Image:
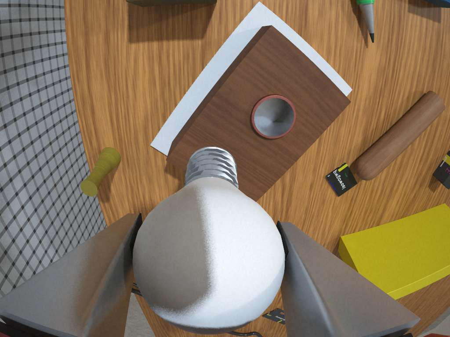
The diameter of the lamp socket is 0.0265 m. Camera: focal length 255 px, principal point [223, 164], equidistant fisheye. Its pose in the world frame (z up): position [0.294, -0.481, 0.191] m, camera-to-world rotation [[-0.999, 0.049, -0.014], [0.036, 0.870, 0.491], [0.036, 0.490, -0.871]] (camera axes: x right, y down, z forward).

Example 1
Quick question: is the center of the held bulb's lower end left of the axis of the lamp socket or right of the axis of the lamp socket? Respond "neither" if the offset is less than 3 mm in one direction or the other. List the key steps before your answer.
Leading end at [212, 165], lamp socket at [274, 117]
Gap along the axis ≈ 36.4 mm
Pushed straight in, it lands at [212, 138]
Its miss has a component of 65.9 px left
Scale that way ≈ 1.55 px/mm
Offset = 65.9 / 1.55 = 42.5 mm
Answer: left
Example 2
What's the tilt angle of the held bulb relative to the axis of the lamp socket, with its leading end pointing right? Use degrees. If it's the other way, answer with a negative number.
3
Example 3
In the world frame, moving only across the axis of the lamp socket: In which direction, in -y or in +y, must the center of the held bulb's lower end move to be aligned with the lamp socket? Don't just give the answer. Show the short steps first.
Move right ≈ 42.4 mm, along [-0.96, -0.26, 0.00]
Move away from the camera ≈ -1.5 mm, along [-0.26, 0.96, 0.00]
y: 42.4 × -0.26 + -1.5 × 0.96 = -12.5 mm
Answer: -y
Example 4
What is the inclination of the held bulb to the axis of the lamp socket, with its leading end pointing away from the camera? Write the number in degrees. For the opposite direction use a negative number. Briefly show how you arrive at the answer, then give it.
If it were straight, the held bulb would be seen about 30° from end-on
It's seen about 35° from end-on
Its tail end leans 35 - 30 = 5° away from the camera, so its leading end points towards the camera
Answer: -5
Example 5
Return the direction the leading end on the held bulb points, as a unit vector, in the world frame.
[-0.03, -0.10, -0.99]
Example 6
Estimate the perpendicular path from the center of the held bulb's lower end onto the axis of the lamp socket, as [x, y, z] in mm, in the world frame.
[-40.5, -12.6, 0.0]
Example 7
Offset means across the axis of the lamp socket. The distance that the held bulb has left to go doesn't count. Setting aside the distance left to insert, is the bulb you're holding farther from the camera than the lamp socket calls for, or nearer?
Farther
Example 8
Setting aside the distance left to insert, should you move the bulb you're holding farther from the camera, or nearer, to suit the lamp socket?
Nearer
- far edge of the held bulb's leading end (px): [218, 182]
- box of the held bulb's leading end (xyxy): [189, 146, 234, 183]
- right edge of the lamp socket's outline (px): [293, 112]
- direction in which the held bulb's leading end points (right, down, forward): [-0.01, -0.58, 0.82]
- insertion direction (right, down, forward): [-0.04, -0.49, 0.87]
